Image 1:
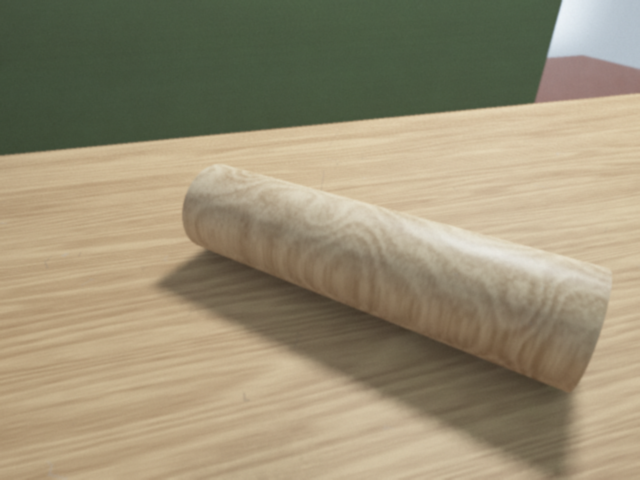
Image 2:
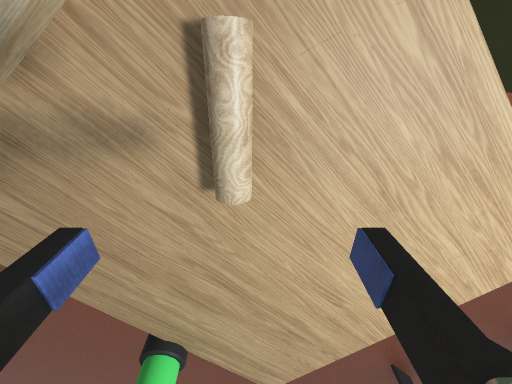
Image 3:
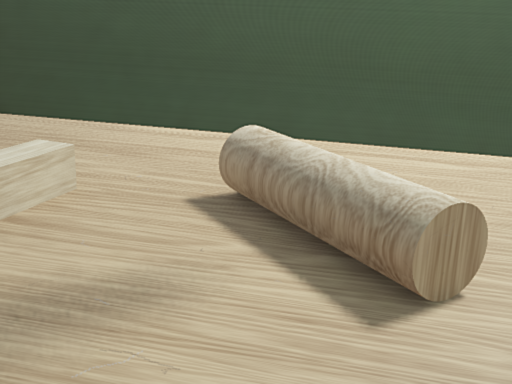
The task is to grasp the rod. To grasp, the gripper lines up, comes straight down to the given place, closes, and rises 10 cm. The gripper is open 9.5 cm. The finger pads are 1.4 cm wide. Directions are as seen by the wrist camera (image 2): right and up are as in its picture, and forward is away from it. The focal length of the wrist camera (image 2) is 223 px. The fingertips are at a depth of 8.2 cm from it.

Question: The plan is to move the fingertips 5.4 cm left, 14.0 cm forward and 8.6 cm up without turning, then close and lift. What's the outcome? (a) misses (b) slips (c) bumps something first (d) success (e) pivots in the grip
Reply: c

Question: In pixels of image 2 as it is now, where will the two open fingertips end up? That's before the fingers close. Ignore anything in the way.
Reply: (142, 124) and (238, 124)

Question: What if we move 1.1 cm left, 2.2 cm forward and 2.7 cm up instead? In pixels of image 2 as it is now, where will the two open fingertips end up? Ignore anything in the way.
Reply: (104, 174) and (309, 175)

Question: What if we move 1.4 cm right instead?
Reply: (132, 243) and (389, 242)
